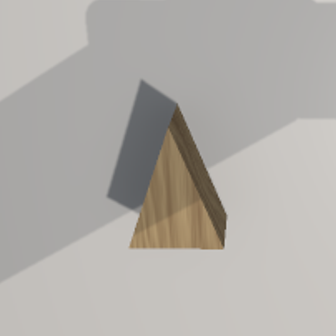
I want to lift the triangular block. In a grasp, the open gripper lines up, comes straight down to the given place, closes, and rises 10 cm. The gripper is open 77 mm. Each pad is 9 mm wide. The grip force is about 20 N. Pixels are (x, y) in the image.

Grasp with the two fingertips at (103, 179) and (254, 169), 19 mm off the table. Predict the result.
It's held firmly, and lifts cleanly.
